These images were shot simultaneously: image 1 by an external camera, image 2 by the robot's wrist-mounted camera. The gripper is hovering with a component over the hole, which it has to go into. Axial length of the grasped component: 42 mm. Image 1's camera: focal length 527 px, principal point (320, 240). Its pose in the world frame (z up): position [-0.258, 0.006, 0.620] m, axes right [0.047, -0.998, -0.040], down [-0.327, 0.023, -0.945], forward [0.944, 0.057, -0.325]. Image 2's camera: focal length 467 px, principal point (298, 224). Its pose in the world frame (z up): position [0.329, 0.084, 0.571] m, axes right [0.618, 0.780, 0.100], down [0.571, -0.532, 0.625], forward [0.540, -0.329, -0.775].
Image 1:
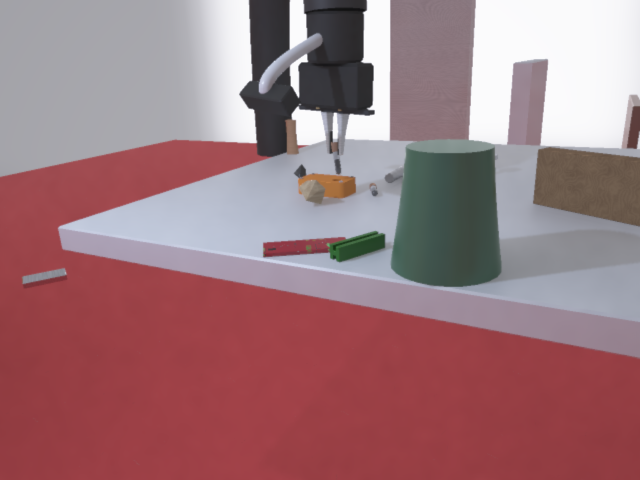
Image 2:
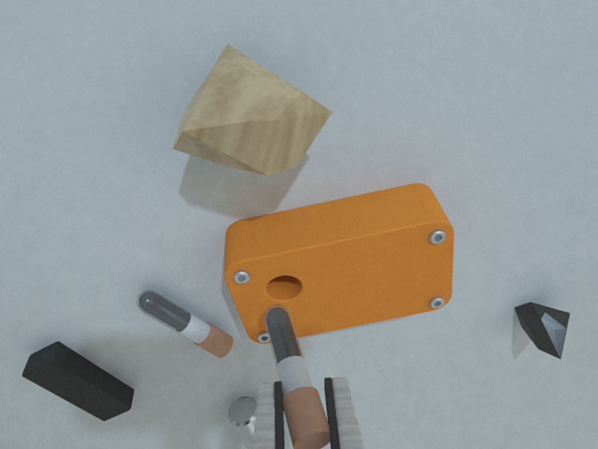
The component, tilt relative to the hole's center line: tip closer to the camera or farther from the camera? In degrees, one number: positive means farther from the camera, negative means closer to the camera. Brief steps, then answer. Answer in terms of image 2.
If it were straight, the component would be seen about 49° from end-on
It's seen about 51° from end-on
Its tail end leans 51 - 49 = 2° farther from the camera, so its tip points closer to the camera
Final answer: -2

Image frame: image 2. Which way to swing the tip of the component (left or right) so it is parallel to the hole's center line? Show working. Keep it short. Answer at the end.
Tip at (274, 307)
30 mm back along its center line: (300, 397)
If it were straight, that would be at (281, 398)
The difference has a component of 18.5 px right
At about 3.96 px/mm, that's 18.5 / 3.96 = 4.7 mm
Its tail end leans asin(4.7 / 30) = 9° that way, so its tip points left
Final answer: Right

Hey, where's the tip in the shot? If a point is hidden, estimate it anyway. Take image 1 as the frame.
(339, 174)

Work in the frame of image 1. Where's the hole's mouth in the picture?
(337, 179)

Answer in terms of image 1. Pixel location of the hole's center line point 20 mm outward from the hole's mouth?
(336, 164)

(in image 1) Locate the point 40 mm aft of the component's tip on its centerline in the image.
(334, 143)

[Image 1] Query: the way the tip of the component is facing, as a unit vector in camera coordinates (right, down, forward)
[0.14, 0.97, 0.20]

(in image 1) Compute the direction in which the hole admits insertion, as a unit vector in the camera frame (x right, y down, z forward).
[0.04, 0.94, 0.32]

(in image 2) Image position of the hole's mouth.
(284, 289)

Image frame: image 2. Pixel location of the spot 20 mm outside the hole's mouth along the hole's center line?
(289, 341)

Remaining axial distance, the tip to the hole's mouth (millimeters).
7.2 mm

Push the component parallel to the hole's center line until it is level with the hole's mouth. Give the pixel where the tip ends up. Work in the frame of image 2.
(273, 290)

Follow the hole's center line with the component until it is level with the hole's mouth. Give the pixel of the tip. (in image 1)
(339, 180)

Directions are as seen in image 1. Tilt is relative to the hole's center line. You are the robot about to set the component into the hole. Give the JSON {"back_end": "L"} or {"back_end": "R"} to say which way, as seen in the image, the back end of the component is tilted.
{"back_end": "L"}

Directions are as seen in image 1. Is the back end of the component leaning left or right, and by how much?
Left, 6°

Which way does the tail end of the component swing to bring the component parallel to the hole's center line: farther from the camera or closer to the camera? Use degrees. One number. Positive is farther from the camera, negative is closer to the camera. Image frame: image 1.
-7

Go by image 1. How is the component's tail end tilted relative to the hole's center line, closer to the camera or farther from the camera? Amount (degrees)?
Farther, 7°
